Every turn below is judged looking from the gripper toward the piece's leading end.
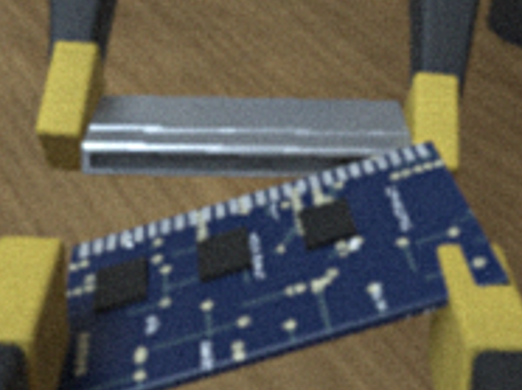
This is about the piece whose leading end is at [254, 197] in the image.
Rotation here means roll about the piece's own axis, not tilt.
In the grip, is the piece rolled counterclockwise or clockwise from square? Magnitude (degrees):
Counterclockwise, 17.0 degrees

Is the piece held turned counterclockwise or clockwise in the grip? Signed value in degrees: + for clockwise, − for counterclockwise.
-17.0
